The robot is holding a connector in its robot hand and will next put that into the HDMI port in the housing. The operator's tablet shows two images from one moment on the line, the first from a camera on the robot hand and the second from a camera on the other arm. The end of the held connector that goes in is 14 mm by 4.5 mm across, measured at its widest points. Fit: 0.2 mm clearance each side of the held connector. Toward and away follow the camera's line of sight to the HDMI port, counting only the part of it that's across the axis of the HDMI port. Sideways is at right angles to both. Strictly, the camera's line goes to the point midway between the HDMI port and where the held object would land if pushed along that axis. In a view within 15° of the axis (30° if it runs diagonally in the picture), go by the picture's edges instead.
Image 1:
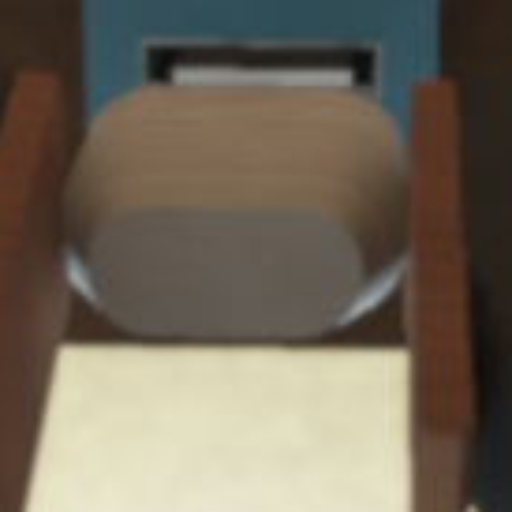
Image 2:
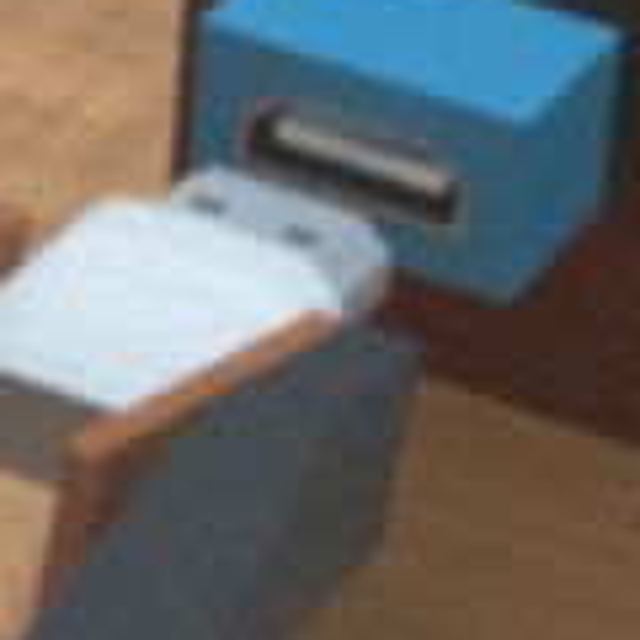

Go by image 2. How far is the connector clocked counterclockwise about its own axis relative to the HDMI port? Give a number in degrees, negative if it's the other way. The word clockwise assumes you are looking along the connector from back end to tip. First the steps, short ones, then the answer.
Across its tip, its midline runs from (181, 187) to (391, 258)
Matched to the HDMI port, that would run from (181, 187) to (391, 258)
So it's rolled about 0°
So: 0

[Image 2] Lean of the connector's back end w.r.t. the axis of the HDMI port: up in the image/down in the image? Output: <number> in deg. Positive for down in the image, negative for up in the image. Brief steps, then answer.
Tip at (285, 222)
20 mm back along its center line: (117, 378)
If it were straight, that would be at (117, 378)
The difference has a component of 0.0 px down in the image
At about 18.06 px/mm, that's 0.0 / 18.06 = 0.0 mm
Its back end leans asin(0.0 / 20) = 0° that way
So: 0
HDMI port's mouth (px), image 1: (261, 84)
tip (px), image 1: (254, 120)
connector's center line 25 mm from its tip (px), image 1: (228, 258)
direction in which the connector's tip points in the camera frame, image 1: [-0.02, -0.37, 0.93]
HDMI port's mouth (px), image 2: (352, 160)
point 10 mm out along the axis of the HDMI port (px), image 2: (274, 232)
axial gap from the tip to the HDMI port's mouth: 8.6 mm
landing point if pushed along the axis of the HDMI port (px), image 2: (352, 161)
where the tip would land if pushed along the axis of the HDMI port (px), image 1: (261, 83)

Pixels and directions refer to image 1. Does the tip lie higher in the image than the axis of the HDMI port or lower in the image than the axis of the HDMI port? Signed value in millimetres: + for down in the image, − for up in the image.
0.0
